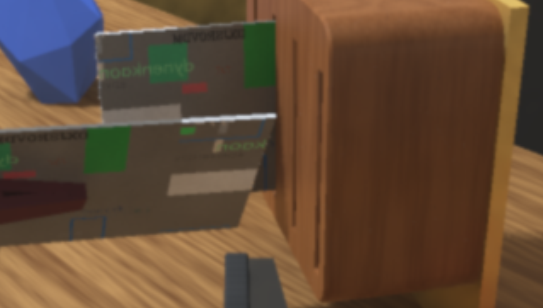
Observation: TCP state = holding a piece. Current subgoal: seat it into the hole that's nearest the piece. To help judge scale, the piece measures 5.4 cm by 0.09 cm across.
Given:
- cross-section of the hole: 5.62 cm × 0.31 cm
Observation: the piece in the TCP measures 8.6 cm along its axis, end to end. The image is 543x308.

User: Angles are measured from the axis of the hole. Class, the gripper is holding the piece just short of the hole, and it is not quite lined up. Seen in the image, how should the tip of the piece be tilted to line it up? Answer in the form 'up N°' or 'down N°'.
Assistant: up 2°
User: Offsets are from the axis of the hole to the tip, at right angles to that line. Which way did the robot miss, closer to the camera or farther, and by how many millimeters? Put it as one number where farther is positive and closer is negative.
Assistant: -4.8 mm
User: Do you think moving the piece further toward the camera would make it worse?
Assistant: Yes
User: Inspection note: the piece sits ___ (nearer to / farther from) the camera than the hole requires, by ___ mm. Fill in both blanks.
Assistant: Nearer to, 4.8 mm
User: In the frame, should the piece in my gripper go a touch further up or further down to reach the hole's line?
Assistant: down
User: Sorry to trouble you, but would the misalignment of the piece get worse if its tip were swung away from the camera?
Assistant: Yes
